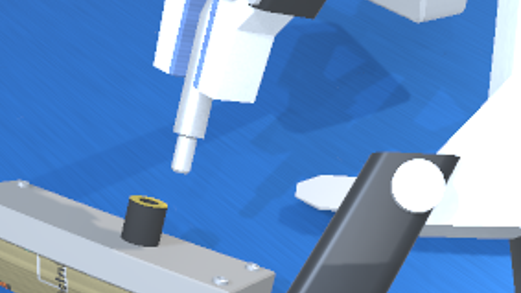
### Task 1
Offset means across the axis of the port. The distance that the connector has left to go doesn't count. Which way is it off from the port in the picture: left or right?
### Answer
Right

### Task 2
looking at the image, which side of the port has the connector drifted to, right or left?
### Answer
right
